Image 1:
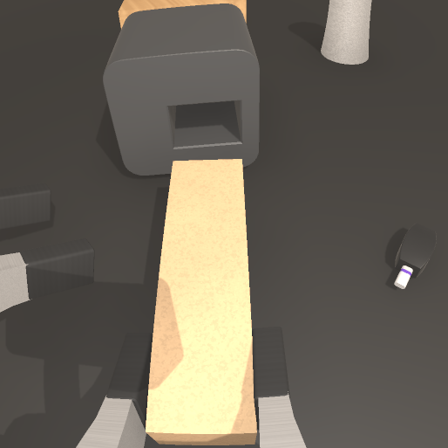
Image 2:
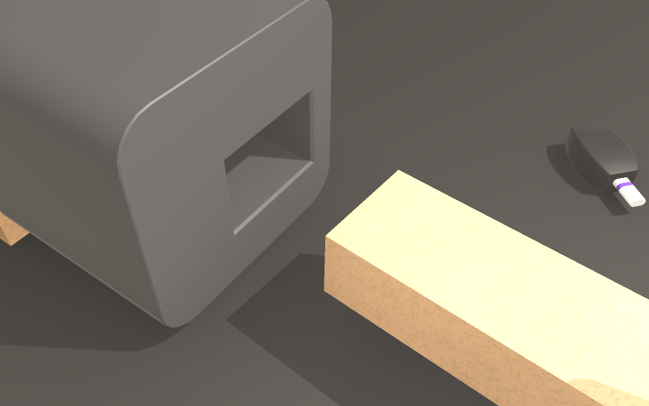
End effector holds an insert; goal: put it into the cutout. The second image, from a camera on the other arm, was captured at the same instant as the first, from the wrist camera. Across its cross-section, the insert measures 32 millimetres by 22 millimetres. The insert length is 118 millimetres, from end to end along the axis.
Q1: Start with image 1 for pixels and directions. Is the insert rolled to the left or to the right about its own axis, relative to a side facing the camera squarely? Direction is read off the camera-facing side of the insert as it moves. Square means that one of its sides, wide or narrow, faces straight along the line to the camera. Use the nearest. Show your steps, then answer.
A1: Across its leading end, its midline runs from (175, 178) to (242, 176)
Square to the camera, that would run from (175, 176) to (242, 178)
So it's rolled about 5° to the left
Final answer: left
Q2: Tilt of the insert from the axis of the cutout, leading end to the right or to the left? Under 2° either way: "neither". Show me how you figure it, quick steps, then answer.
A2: Leading end at (208, 177)
50 mm back along its center line: (206, 264)
If it were straight, that would be at (214, 263)
The difference has a component of 8.2 px to the left
At about 2.54 px/mm, that's 8.2 / 2.54 = 3.2 mm
Its tail end leans asin(3.2 / 50) = 4° that way, so its leading end points to the right
Final answer: right
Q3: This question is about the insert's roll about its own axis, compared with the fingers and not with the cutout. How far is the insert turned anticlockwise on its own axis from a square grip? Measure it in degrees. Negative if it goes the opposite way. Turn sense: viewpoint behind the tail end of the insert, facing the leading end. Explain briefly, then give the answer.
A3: Across its leading end, its midline runs from (175, 178) to (242, 176)
Square in the fingers, that would run from (176, 180) to (242, 174)
So it's rolled about 4° clockwise
Final answer: -4
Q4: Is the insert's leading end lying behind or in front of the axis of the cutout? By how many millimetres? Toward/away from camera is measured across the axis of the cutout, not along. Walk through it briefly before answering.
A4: Image 1: leading end at (208, 177), cutout at (205, 125)
Image 2: leading end at (361, 229), cutout at (274, 161)
Let g be the gap along the axis, d the offset away from image 1's camera, and s the offset to the right in image 1
s ≈ 0.0 mm
In image 1 it looks 24.8 mm out along the axis: 0.58 g + 0.82 d = 24.8
In image 2 it looks 29.5 mm out along the axis: 0.87 g + 0.36 d + 0.33 s = 29.5
Solving: g = 30.2 mm, d = 8.9 mm
Final answer: behind, 8.9 mm
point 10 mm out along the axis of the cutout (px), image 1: (206, 136)
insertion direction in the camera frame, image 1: [-0.09, -0.68, 0.73]
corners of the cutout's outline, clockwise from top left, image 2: (226, 161), (311, 92), (312, 161), (235, 232)
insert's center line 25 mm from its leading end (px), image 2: (439, 275)
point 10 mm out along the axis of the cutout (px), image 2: (302, 175)
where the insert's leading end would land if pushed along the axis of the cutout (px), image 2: (275, 185)
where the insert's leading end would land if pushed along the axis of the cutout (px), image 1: (206, 139)
